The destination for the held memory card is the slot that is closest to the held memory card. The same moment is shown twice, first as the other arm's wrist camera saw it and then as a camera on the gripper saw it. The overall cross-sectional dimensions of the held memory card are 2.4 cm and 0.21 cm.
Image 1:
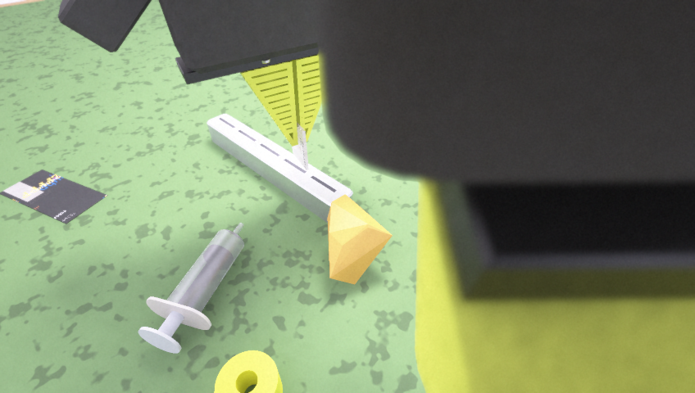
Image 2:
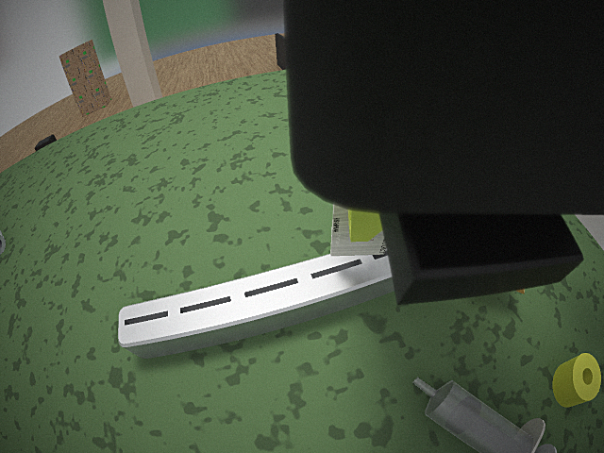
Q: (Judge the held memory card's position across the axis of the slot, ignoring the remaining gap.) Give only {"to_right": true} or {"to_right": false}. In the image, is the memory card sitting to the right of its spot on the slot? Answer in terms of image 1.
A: {"to_right": true}
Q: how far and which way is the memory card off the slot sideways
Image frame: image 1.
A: 4.7 mm right
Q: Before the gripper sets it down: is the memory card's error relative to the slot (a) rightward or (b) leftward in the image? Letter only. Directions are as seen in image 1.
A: a
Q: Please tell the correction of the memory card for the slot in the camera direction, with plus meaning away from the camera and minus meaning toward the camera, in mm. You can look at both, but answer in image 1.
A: +7.6 mm
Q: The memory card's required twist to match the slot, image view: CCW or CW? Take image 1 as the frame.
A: CCW
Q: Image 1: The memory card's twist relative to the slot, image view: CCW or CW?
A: CW
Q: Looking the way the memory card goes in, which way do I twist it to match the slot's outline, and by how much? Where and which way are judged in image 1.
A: Counterclockwise, 18°
